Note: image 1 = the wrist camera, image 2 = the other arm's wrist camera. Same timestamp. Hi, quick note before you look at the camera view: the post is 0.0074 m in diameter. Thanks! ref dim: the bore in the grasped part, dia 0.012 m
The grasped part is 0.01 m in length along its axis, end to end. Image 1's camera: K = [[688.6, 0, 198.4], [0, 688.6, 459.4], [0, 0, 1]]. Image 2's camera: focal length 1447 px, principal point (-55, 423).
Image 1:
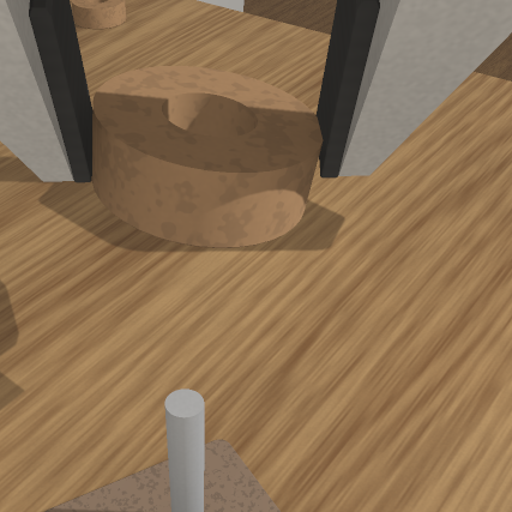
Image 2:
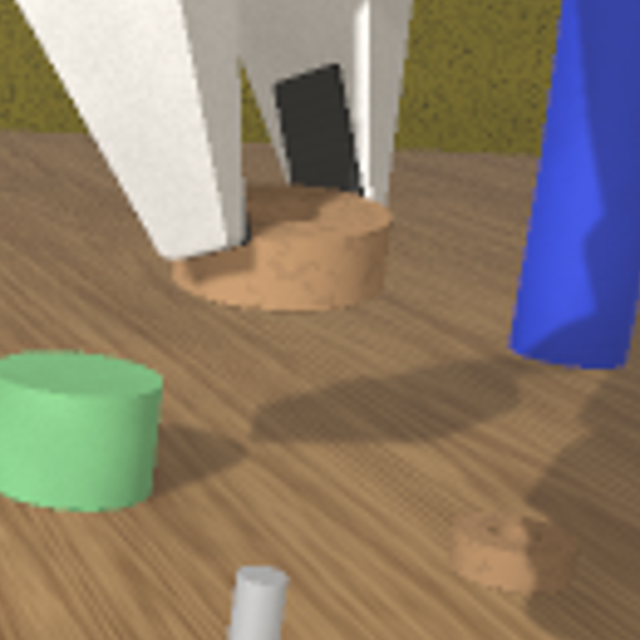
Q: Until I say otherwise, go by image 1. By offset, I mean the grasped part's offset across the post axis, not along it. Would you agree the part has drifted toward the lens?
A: Yes
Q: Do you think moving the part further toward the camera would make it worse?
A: Yes
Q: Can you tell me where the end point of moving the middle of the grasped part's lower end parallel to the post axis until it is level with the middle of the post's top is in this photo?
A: (200, 413)
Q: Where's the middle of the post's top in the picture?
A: (184, 403)
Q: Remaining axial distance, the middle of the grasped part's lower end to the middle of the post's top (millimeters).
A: 44.2 mm
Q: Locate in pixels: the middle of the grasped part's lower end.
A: (199, 188)
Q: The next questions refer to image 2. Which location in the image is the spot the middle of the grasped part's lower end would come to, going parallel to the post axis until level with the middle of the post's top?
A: (236, 574)
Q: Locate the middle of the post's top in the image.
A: (262, 575)
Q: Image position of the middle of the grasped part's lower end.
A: (276, 279)
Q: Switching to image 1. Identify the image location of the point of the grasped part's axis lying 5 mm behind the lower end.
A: (204, 151)
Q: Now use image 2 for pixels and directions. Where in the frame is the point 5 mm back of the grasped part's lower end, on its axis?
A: (278, 244)
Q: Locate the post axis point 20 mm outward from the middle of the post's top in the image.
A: (280, 446)
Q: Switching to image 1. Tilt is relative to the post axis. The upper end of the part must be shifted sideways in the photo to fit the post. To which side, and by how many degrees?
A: Left, 8°
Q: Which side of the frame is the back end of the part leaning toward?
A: Right
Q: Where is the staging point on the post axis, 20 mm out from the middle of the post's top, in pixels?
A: (182, 318)
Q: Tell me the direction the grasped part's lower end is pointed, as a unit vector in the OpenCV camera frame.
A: [-0.13, 0.64, 0.76]
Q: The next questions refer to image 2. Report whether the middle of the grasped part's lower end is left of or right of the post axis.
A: left
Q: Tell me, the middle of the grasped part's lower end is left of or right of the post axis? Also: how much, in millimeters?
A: left, 3.7 mm
